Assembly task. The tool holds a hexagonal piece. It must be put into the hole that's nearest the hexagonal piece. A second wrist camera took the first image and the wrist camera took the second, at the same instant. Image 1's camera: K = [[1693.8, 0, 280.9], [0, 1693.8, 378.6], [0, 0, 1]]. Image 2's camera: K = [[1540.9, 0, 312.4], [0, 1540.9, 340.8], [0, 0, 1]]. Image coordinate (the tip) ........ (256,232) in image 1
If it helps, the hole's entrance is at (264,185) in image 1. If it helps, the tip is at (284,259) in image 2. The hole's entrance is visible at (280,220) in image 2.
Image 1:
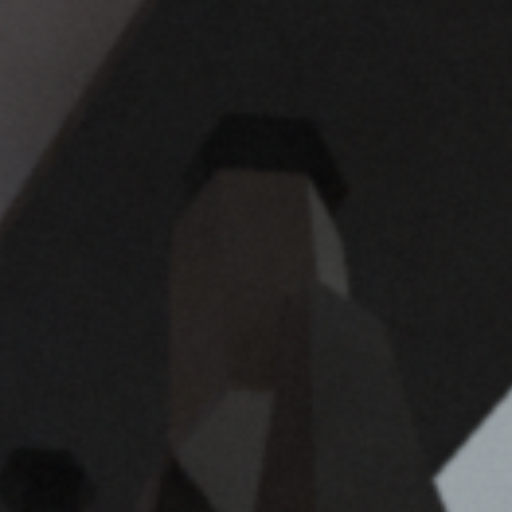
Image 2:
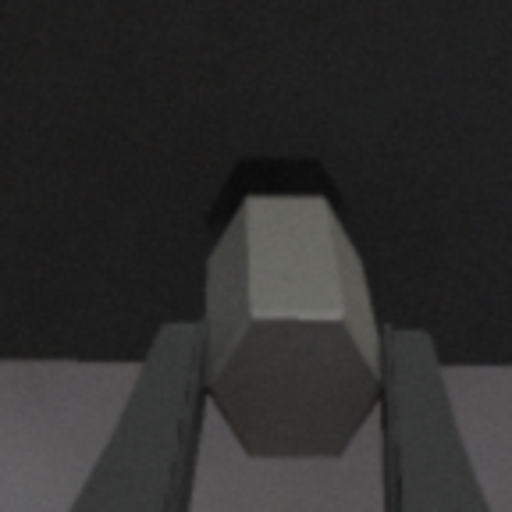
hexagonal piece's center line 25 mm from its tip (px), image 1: (267,401)
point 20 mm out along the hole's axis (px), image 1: (257,279)
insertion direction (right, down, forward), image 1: [0.02, -0.50, 0.87]
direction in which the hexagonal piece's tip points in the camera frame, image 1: [-0.05, -0.61, 0.79]
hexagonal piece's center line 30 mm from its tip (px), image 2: (295,379)
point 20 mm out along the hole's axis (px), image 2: (272,310)
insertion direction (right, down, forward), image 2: [0.02, -0.50, 0.87]
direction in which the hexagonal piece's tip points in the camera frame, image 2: [-0.05, -0.39, 0.92]
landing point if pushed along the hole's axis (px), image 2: (287,220)
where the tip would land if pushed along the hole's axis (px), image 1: (259,192)
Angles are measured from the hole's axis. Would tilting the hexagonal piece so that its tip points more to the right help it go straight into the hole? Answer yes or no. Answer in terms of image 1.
yes
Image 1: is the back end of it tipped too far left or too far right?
right
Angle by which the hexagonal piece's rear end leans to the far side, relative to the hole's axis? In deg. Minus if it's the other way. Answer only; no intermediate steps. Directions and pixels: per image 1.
7
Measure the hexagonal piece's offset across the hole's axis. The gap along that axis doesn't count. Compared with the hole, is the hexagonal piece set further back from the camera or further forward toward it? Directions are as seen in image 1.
Further back
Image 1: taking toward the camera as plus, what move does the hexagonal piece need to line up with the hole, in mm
+1 mm
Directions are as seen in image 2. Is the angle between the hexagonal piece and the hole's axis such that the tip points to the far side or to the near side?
far side
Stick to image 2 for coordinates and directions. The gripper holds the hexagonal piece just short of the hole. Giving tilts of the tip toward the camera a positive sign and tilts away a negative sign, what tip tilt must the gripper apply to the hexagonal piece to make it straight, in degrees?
+8°
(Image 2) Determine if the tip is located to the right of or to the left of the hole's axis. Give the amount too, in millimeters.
right, 1 mm
